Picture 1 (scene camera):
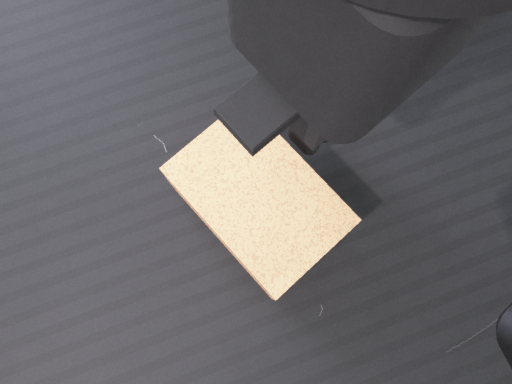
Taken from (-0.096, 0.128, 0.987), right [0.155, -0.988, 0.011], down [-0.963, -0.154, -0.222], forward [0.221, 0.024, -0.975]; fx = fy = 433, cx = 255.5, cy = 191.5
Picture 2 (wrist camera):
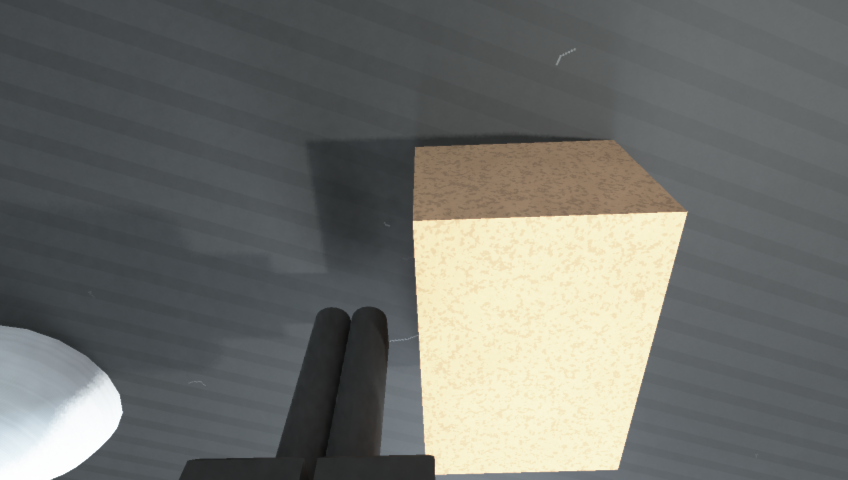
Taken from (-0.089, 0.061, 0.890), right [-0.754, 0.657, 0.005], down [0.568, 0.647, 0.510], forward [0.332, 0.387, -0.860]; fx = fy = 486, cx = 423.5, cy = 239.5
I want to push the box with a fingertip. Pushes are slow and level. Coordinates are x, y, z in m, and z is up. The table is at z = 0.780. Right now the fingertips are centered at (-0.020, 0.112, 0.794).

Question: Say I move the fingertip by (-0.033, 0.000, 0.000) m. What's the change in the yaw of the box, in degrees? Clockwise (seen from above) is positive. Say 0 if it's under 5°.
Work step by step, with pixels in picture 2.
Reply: The push goes from (353, 332) to (450, 261).
In picture 2, it goes mostly right.
The center of mass is at (518, 311). Projected to the push's height, it's at (515, 300).
The push's line passes above the center of mass.
Pushing right, above the center of mass, turns it clockwise.
Answer: 19

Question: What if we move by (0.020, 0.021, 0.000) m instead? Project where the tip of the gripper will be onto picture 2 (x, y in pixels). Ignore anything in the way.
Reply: (357, 409)

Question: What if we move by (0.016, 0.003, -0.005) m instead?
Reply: (321, 355)

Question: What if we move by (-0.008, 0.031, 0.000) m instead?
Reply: (455, 382)

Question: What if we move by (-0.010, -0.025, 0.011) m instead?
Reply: (295, 276)

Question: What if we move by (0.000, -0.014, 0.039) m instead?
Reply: (267, 436)

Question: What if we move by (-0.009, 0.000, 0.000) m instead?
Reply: (378, 314)
